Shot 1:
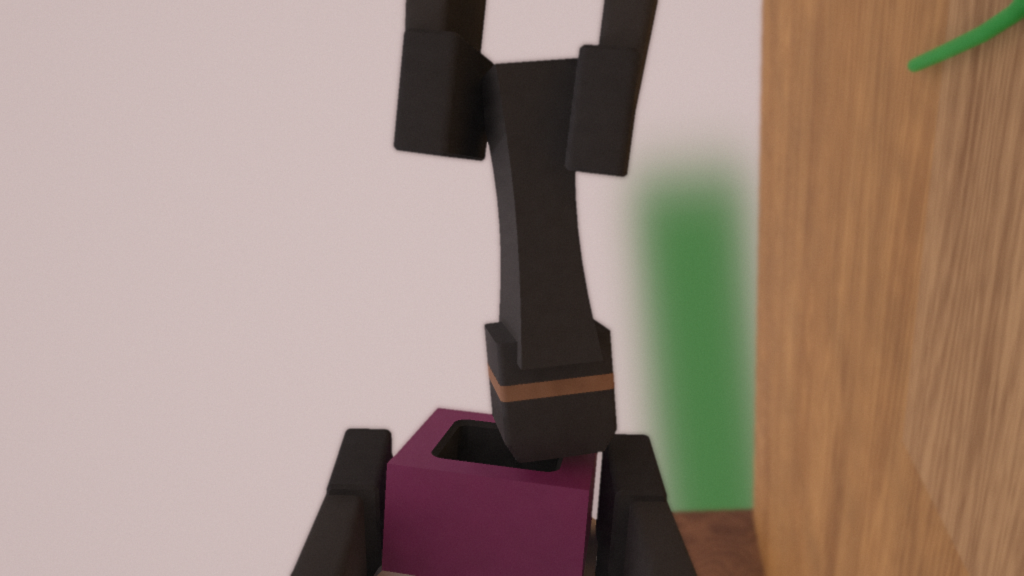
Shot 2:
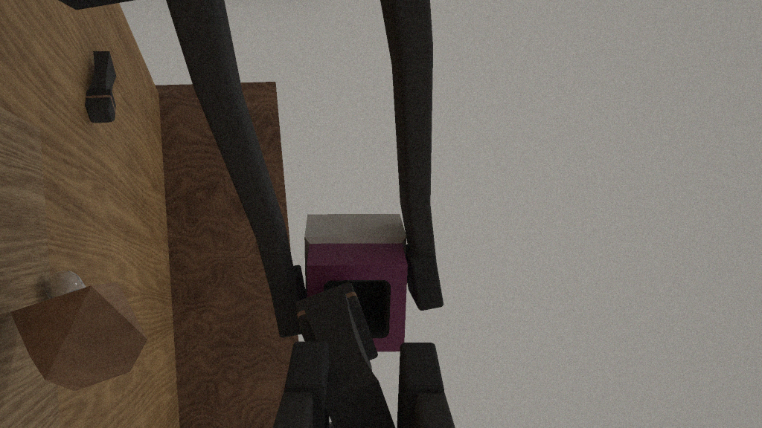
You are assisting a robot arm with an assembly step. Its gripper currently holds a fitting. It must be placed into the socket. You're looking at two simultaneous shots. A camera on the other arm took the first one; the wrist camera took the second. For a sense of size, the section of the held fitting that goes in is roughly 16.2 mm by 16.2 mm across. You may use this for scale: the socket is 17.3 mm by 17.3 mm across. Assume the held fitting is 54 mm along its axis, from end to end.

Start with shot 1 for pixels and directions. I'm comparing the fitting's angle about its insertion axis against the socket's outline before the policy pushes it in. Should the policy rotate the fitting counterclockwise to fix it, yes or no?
No.

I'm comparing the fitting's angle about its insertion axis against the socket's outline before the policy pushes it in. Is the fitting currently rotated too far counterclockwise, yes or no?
Yes.

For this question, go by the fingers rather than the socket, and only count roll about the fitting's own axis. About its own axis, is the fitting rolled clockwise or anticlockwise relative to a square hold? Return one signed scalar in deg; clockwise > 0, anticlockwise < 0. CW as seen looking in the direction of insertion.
-18

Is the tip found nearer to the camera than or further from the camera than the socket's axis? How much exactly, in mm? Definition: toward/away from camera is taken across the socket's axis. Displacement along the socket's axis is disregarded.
2 mm nearer

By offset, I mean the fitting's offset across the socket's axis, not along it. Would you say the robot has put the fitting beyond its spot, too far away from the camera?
No

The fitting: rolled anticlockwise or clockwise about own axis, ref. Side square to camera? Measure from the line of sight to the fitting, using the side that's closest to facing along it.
Anticlockwise

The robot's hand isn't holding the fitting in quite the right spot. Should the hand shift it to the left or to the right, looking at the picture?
It should shift it to the left.

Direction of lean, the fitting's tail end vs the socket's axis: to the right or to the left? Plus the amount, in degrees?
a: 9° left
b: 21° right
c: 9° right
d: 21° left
a

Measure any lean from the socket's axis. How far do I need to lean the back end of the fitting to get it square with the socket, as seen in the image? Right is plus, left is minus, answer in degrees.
9°

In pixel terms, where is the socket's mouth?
x=503, y=443

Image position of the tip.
x=553, y=443

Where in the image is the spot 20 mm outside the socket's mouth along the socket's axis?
x=512, y=314

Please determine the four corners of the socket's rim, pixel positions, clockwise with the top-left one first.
x=460, y=420, x=565, y=432, x=553, y=470, x=434, y=455

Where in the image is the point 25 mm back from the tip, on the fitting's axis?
x=540, y=278

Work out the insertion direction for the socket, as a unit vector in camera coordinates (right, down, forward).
[-0.07, 0.99, 0.14]

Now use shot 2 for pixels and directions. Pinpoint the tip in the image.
x=330, y=310

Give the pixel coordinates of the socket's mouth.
x=357, y=310

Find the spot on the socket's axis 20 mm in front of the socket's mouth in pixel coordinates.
x=359, y=348

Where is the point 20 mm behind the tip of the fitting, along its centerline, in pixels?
x=341, y=347

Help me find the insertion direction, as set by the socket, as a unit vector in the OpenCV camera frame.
[-0.06, -0.33, 0.94]

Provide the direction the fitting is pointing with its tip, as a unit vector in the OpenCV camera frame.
[-0.21, -0.31, 0.93]

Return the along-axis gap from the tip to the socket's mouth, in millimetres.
1

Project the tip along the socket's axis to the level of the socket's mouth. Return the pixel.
x=330, y=308

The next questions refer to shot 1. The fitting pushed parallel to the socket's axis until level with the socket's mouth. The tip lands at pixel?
x=552, y=451

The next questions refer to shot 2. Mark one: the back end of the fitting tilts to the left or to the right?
right

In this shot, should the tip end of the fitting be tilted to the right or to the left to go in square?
It should be tilted to the right.

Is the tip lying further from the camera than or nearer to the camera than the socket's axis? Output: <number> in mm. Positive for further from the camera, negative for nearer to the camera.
-1

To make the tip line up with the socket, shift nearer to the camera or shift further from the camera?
Further

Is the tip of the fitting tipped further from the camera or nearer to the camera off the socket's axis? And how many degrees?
1° further

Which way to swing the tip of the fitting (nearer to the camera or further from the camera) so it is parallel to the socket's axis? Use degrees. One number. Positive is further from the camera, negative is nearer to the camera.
-1
